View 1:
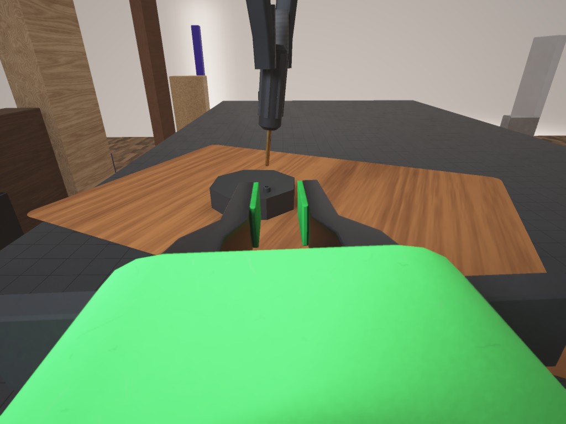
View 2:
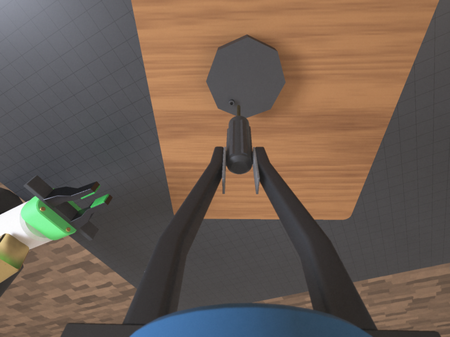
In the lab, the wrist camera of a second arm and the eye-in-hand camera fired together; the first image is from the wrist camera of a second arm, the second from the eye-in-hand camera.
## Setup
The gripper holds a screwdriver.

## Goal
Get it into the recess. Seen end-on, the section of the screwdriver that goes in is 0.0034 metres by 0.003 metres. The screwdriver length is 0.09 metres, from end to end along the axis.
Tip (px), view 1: (266, 165)
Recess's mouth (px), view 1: (266, 186)
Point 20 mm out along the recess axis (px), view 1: (266, 163)
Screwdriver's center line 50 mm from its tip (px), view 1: (271, 103)
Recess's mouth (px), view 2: (231, 103)
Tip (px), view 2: (238, 106)
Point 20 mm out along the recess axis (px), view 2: (231, 110)
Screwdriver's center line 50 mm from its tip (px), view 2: (239, 135)
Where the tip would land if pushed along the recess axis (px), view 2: (238, 100)
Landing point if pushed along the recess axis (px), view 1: (267, 183)

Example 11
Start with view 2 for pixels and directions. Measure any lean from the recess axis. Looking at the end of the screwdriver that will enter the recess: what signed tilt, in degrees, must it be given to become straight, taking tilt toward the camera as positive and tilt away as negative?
-6°

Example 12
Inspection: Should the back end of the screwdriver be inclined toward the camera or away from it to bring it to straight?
The back end should be inclined 6° toward the camera.

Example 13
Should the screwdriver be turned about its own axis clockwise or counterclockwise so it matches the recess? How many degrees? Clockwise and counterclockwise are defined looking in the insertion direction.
Hard to tell from this view: probably between 58° clockwise and 12° counterclockwise. I'd look again from closer, or from another side.

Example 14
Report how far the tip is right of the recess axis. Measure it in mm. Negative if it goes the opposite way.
7

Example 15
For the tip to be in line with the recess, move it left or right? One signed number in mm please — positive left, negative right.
7

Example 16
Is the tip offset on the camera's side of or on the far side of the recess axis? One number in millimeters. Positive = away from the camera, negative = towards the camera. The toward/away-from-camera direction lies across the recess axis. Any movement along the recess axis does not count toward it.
-3

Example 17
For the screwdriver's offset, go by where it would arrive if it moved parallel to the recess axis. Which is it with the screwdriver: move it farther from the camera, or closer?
Move it farther from the camera, 3 mm.

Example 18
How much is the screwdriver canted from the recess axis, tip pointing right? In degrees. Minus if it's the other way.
1

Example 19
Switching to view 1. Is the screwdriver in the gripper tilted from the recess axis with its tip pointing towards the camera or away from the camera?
Away

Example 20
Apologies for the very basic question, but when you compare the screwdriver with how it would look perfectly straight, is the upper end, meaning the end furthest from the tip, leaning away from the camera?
No
